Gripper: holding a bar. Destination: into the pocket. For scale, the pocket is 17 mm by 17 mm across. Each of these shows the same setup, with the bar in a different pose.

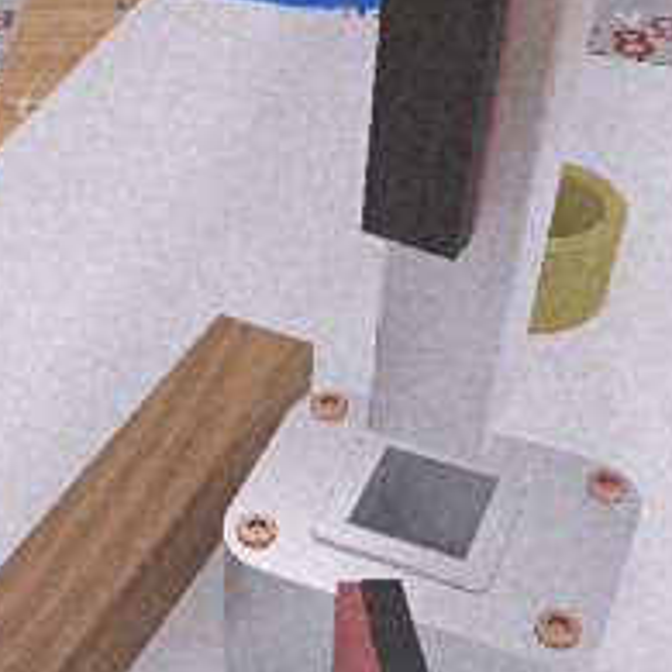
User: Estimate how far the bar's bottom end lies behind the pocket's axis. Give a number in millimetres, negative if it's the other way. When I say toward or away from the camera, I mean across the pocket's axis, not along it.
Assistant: -2.7
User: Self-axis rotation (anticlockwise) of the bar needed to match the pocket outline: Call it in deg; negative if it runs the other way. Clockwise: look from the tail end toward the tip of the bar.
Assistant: 1
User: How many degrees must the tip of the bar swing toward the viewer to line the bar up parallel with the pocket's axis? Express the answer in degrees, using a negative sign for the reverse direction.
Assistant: 1
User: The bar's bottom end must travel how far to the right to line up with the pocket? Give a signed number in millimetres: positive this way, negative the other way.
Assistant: -0.3
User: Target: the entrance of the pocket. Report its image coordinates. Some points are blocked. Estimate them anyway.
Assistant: [424, 500]
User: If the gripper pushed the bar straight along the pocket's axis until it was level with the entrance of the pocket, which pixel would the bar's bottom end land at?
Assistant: [424, 514]

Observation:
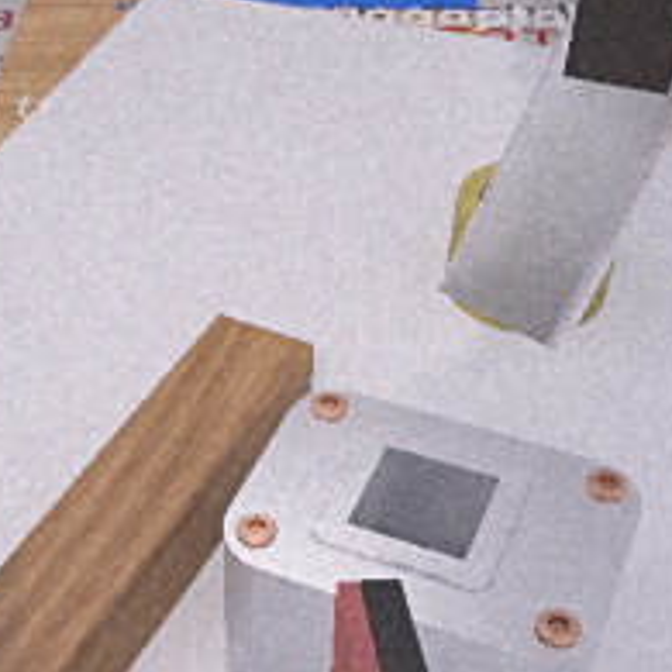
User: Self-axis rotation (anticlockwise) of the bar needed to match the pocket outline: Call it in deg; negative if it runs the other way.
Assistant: 5
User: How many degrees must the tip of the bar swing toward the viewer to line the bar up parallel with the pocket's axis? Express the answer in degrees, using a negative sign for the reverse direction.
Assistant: -22
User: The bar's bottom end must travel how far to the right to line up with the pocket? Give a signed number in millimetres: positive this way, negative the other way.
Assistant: -6.2
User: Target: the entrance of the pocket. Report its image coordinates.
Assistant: [424, 500]
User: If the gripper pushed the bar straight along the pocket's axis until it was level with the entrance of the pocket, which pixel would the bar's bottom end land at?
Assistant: [468, 506]

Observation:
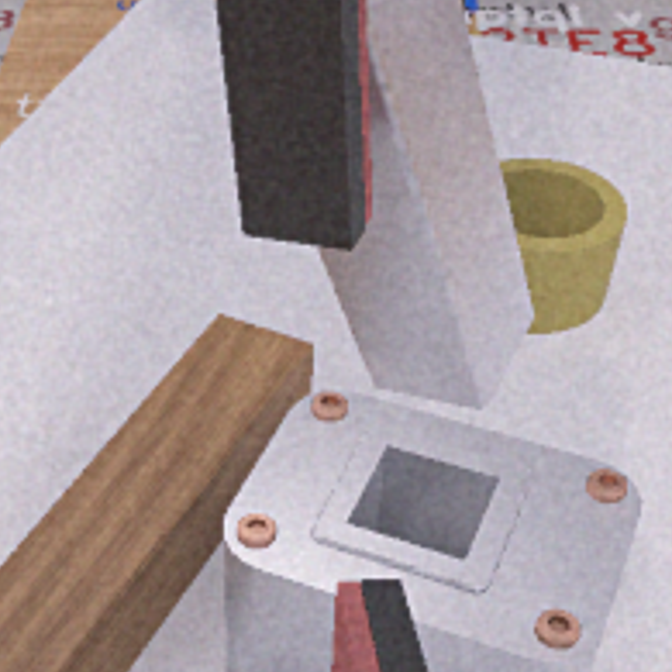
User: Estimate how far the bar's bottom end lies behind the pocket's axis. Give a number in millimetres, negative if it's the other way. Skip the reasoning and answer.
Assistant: -5.1
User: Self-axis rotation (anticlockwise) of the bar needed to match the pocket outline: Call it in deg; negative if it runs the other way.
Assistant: 7
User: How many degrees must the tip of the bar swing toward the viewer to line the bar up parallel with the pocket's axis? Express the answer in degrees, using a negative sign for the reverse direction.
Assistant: 13
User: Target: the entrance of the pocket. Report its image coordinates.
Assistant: [424, 500]
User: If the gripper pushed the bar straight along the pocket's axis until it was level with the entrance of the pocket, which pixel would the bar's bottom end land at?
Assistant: [423, 527]

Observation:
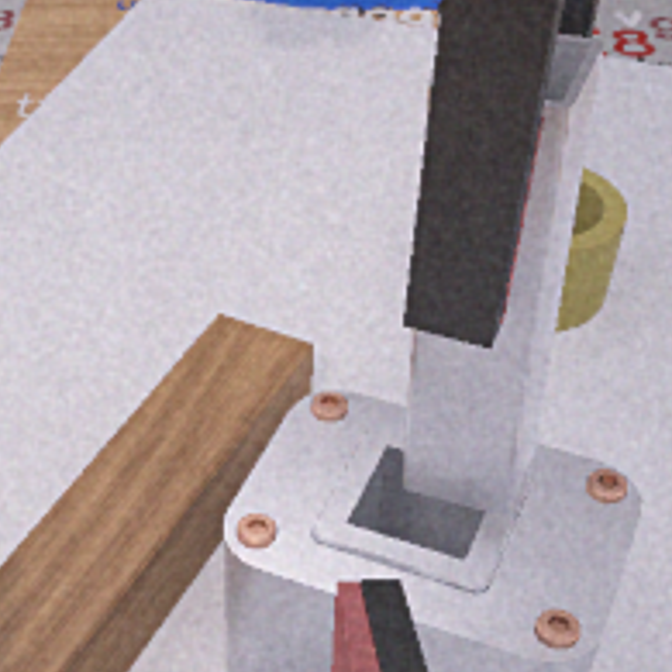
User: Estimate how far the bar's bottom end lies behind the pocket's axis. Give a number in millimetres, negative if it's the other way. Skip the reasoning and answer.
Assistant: 4.8
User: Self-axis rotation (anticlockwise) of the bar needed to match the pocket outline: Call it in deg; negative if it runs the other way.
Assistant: 0
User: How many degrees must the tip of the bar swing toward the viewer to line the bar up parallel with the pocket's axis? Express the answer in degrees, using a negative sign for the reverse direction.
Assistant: 1
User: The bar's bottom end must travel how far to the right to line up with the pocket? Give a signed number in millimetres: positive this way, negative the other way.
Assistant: -5.3
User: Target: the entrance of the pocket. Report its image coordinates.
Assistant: [424, 500]
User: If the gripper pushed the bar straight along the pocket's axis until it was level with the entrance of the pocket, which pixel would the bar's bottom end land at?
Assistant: [466, 482]

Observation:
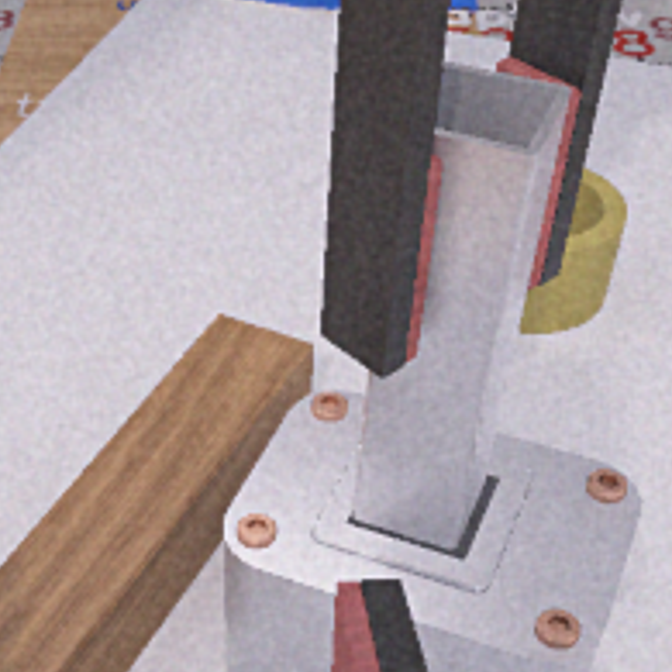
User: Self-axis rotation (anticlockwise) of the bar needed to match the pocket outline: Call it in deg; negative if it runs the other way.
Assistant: 0
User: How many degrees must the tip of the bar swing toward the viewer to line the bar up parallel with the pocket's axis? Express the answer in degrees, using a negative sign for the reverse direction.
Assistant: 0
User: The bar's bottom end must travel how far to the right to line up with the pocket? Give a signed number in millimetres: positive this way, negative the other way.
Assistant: 0.7
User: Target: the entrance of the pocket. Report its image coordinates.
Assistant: [424, 500]
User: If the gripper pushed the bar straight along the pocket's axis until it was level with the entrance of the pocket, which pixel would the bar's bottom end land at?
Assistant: [418, 500]

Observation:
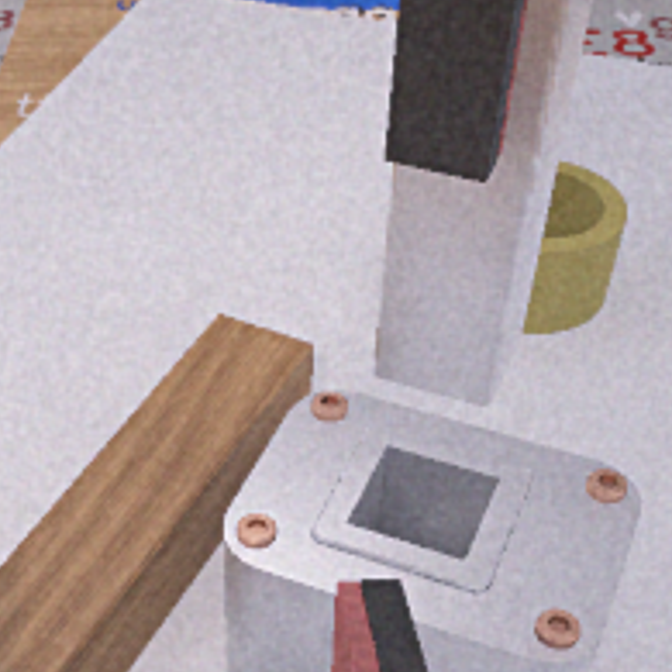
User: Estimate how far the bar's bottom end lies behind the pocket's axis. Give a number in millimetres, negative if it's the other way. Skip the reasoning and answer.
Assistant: 0.0
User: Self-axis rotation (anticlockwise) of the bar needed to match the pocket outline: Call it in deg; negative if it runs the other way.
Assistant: 0
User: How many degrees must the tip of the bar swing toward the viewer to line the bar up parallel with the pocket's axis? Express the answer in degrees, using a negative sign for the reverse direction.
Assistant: 0
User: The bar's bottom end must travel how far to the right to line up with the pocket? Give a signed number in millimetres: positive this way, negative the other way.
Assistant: 0.0
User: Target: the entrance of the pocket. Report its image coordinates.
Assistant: [424, 500]
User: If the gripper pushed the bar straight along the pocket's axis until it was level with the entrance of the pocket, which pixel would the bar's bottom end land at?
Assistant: [424, 500]

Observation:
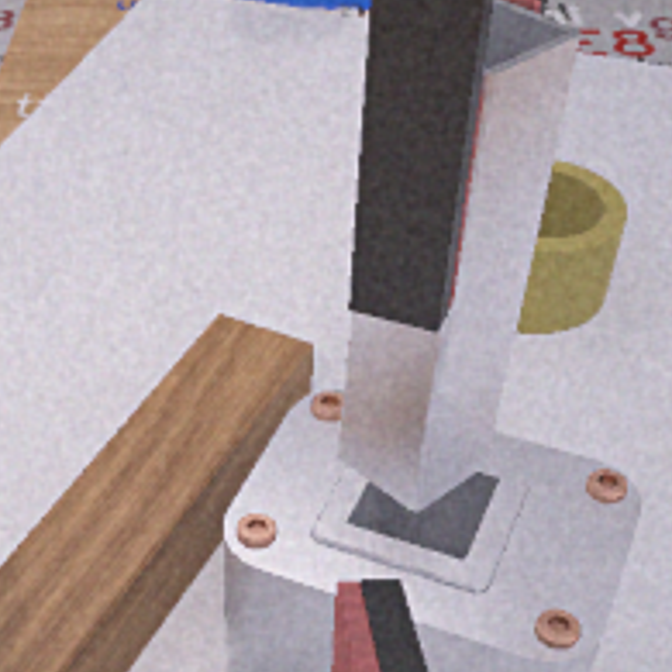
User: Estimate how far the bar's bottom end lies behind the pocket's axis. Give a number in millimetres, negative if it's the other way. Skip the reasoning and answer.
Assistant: 0.7
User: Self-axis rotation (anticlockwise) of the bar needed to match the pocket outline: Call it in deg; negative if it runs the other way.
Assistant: 24
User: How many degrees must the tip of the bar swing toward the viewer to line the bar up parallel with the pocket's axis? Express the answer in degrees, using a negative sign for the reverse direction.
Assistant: -2
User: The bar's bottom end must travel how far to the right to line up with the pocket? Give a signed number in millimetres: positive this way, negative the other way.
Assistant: 2.5
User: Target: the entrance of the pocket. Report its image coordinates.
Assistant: [424, 500]
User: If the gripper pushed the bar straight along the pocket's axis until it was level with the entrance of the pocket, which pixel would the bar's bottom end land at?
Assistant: [406, 494]

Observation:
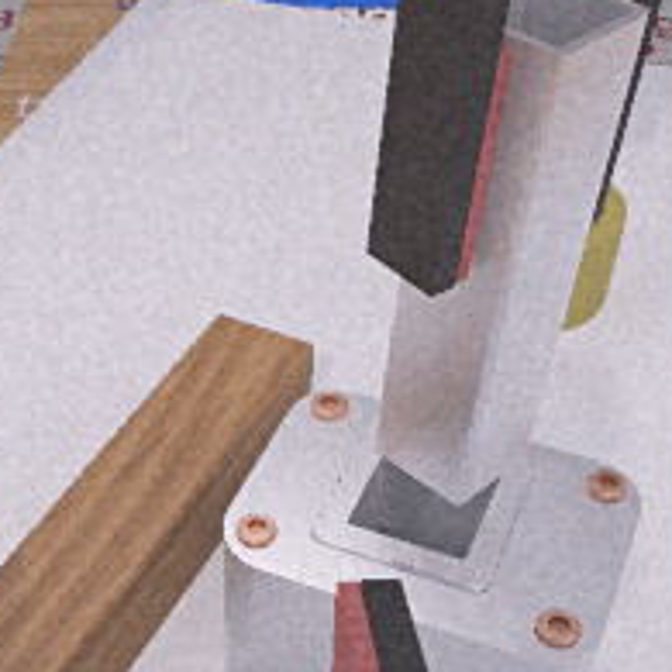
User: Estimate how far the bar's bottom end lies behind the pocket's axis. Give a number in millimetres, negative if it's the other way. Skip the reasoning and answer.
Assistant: -0.5
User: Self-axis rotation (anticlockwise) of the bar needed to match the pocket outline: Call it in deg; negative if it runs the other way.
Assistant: 22
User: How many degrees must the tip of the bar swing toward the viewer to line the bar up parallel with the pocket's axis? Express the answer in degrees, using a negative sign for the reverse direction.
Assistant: -1
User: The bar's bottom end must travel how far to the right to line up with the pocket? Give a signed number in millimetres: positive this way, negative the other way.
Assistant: -2.3
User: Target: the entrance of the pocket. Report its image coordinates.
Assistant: [424, 500]
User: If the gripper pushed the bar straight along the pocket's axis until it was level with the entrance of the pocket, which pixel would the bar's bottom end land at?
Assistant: [440, 505]
